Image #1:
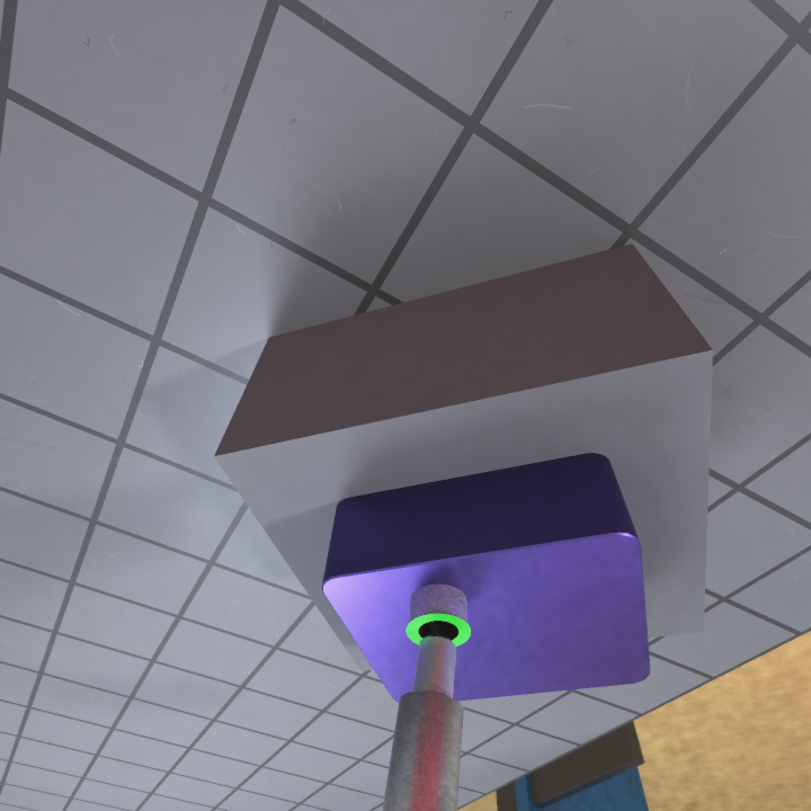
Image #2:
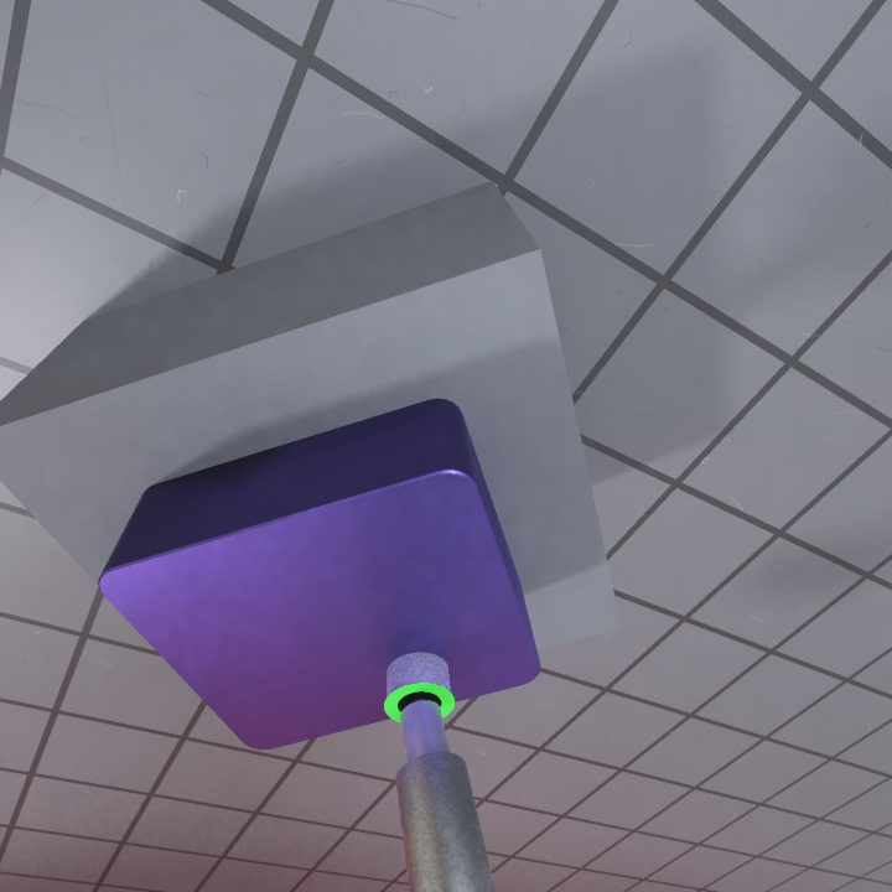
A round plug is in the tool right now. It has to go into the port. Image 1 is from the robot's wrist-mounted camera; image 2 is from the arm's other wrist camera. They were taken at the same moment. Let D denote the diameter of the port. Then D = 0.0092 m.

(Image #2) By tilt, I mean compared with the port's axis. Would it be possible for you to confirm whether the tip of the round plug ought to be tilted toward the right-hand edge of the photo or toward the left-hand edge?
It ought to be tilted toward the right-hand edge.
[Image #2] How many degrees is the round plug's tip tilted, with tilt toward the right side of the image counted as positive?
-6°
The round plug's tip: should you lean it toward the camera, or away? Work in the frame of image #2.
toward
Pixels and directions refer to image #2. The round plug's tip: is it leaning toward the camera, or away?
away
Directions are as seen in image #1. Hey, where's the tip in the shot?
[438, 640]
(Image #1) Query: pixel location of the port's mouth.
[438, 631]
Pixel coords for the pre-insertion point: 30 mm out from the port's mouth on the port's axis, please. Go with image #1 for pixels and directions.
[439, 784]
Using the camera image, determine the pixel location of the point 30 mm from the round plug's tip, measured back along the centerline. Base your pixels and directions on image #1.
[421, 796]
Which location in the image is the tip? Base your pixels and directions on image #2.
[419, 708]
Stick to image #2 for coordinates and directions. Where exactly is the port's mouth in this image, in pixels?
[419, 704]
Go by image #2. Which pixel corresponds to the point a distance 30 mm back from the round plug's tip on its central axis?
[448, 868]
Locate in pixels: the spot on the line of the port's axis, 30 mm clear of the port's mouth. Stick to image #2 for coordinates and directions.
[427, 867]
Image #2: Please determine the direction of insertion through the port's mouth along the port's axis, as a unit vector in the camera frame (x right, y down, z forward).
[-0.08, -0.56, 0.82]
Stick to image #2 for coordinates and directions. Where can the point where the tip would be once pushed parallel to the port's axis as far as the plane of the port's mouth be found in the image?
[419, 701]
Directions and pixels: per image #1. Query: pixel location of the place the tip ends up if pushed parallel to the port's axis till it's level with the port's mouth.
[438, 634]
